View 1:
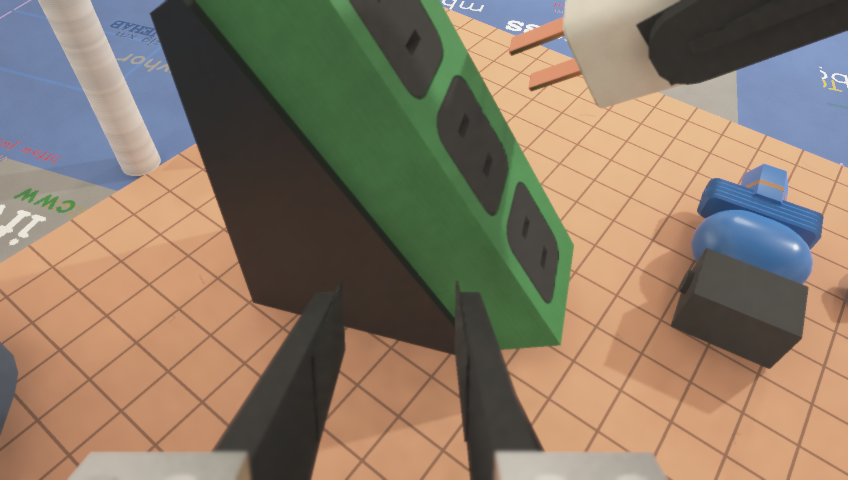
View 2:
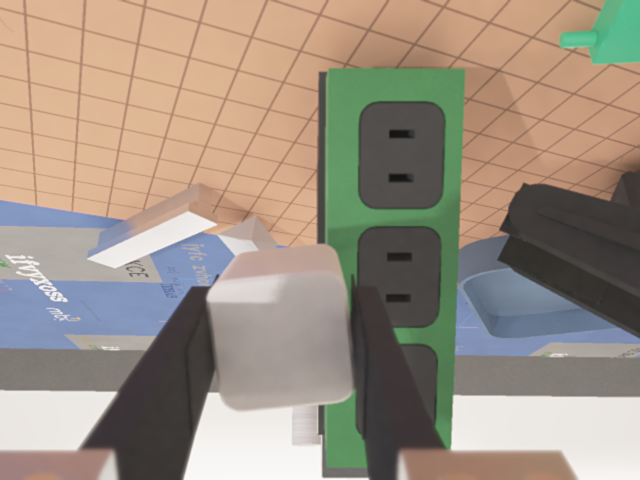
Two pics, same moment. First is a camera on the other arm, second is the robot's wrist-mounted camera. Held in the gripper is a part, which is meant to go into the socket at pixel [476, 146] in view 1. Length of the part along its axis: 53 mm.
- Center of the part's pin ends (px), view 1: (520, 65)
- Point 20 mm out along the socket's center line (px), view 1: (553, 122)
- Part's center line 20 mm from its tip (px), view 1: (592, 39)
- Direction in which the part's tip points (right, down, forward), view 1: [-0.82, 0.17, 0.54]
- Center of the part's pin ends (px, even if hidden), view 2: (290, 284)
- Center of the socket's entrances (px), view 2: (398, 277)
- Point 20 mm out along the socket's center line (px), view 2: (410, 294)
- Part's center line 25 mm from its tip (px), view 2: (287, 307)
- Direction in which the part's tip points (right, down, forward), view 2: [0.00, -0.13, 0.99]
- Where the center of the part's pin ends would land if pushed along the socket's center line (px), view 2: (291, 279)
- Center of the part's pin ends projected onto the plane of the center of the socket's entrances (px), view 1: (499, 73)
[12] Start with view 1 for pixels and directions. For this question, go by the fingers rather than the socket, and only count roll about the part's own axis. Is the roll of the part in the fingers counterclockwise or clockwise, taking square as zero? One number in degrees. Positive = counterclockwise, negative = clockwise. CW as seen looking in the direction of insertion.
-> 6
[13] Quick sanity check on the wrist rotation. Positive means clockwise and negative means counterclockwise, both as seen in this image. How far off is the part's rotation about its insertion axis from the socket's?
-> -6°
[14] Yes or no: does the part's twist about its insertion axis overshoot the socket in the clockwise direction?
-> No
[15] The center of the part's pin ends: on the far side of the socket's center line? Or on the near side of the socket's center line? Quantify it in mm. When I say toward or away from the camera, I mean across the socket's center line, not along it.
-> 28 mm to the far side
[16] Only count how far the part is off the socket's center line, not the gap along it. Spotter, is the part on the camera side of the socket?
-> No
